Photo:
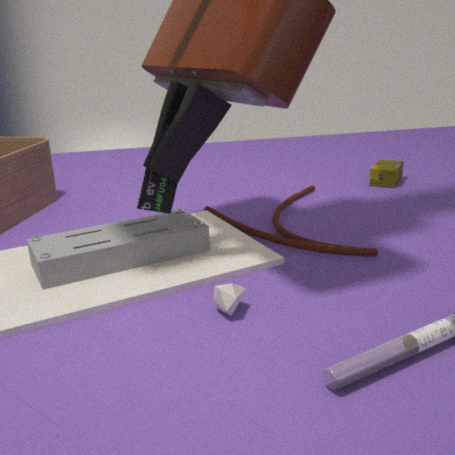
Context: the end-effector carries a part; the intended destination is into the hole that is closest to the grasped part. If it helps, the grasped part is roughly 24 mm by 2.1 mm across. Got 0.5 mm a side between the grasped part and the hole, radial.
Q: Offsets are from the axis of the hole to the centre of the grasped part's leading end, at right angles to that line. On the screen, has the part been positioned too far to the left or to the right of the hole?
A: It has been positioned too far to the right.

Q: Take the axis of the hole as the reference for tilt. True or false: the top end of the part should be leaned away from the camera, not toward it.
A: False

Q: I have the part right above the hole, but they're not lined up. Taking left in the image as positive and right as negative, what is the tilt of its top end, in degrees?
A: -17°

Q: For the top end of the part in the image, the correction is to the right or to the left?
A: left

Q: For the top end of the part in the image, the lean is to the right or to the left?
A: right

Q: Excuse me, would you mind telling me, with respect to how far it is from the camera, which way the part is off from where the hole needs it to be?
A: Too near the camera

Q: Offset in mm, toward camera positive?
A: 7.4 mm

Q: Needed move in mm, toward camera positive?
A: -7.4 mm
